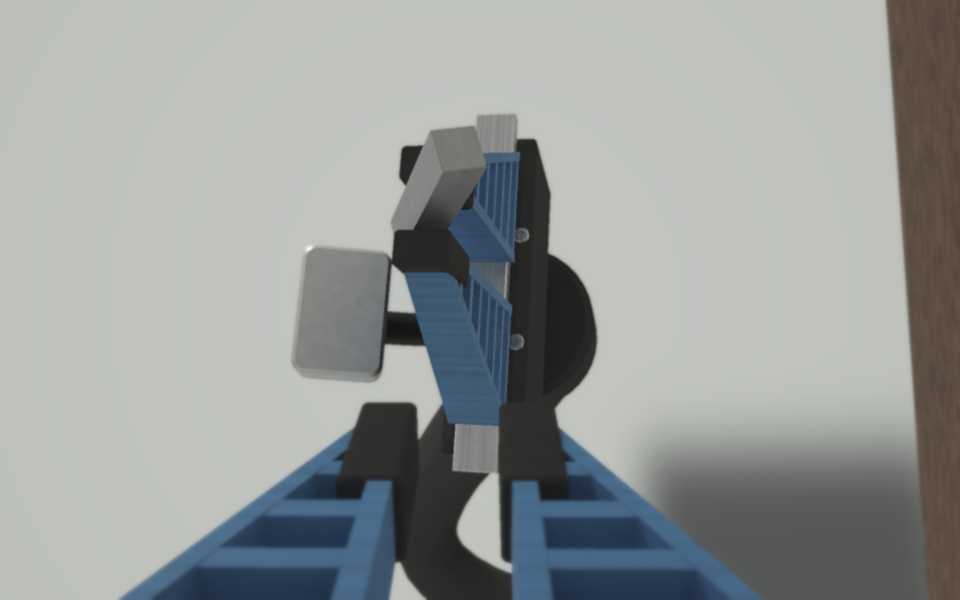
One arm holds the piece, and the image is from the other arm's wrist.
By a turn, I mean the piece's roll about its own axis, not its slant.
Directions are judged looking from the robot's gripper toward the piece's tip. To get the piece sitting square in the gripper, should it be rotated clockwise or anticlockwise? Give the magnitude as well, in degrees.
Anticlockwise, 18°
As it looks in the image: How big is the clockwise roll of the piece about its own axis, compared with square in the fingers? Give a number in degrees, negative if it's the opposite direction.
-18
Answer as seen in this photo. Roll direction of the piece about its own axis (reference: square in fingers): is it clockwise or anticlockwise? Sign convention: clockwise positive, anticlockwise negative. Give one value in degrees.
-18
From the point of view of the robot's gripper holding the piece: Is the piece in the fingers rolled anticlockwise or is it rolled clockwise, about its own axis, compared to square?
Clockwise
